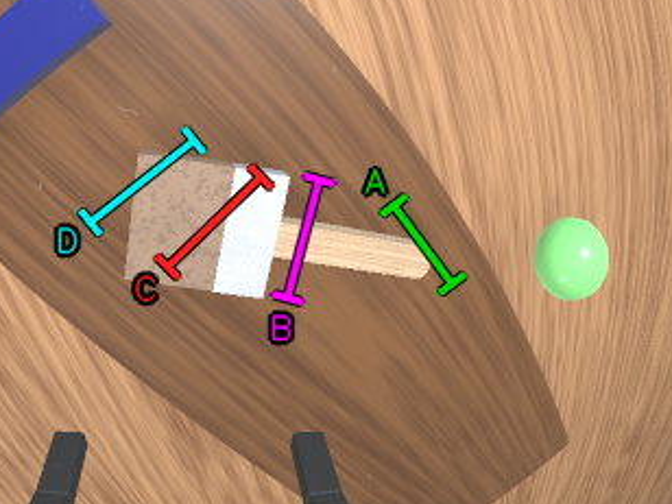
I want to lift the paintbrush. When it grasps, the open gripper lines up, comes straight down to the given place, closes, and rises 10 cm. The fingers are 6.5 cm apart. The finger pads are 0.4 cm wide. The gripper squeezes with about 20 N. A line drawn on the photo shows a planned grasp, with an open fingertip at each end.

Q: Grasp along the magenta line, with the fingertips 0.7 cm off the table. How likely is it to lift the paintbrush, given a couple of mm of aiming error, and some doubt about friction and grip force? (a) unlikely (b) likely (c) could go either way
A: b
